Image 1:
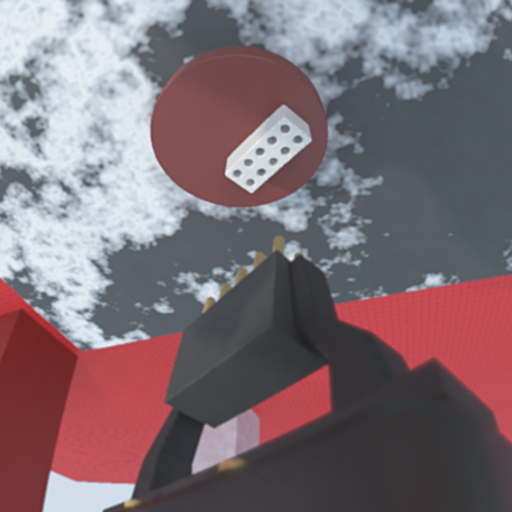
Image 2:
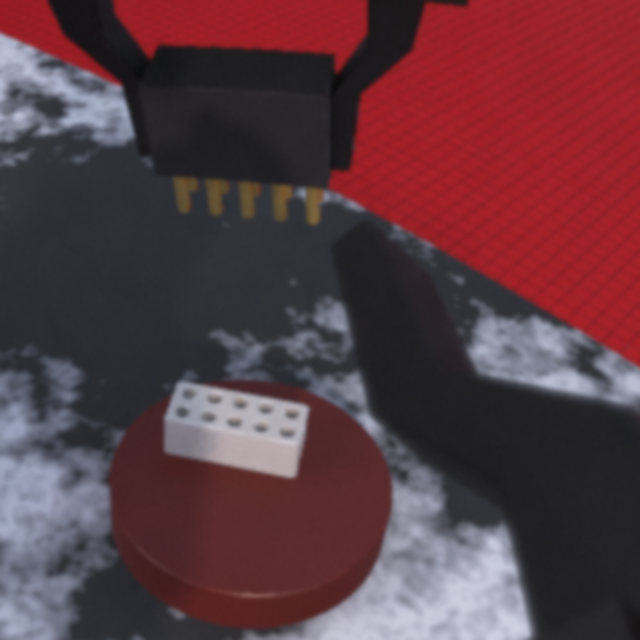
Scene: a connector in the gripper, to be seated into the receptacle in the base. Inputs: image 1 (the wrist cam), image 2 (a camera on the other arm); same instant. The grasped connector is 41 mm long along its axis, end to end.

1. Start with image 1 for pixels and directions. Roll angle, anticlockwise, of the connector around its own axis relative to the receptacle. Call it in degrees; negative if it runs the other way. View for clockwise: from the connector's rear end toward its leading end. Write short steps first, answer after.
Across its leading end, its midline runs from (238, 269) to (265, 289)
Matched to the receptacle, that would run from (238, 269) to (265, 289)
So it's rolled about 0°
Answer: 0
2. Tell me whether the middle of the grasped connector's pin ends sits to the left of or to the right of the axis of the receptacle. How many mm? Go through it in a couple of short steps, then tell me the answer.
Leading end at (252, 279), receptacle at (267, 157)
Gap along the axis ≈ 78.5 mm
Pushed straight in, it lands at (257, 152)
Its miss has a component of 9.5 px to the left
Scale that way ≈ 2.23 px/mm
Offset = 9.5 / 2.23 = 4.3 mm
Answer: left, 4.3 mm
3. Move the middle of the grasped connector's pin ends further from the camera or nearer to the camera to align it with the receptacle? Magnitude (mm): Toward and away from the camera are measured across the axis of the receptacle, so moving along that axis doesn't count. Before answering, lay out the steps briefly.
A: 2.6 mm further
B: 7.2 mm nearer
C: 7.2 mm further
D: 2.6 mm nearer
Image 1: leading end at (252, 279), receptacle at (267, 157)
Image 2: leading end at (251, 202), receptacle at (237, 411)
Let g be the gap along the axis, d the offset away from image 1's camera, and s the offset to the right in image 1
s ≈ -4.3 mm
In image 1 it looks 37.0 mm out along the axis: 0.5 g + 0.87 d + 0.02 s = 37.0
In image 2 it looks 0.0 mm across the axis (right is positive): 0.85 d - 0.52 s = 0.0
Solving: g = 78.7 mm, d = -2.6 mm
Answer: A
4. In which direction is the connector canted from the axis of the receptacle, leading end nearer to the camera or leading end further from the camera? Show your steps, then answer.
If it were straight, the connector would be seen about 48° from end-on
It's seen about 38° from end-on
Its rear end leans 48 - 38 = 10° nearer to the camera, so its leading end points further from the camera
Answer: further
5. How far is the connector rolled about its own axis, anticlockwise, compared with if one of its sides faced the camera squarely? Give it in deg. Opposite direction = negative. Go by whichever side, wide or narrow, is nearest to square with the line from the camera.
-35
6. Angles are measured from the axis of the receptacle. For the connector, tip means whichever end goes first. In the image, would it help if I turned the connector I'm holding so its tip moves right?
No
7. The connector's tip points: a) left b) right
b
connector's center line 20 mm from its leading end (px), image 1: (246, 324)
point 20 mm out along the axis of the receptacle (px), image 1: (266, 180)
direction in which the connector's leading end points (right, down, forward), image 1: [0.08, -0.72, 0.69]
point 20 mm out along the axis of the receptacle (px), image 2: (241, 362)
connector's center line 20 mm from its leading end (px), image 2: (245, 140)
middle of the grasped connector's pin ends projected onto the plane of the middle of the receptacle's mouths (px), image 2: (236, 423)
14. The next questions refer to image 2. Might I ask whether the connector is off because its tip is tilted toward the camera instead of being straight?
No
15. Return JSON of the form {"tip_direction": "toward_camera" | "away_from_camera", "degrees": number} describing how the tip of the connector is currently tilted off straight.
{"tip_direction": "away_from_camera", "degrees": 8}
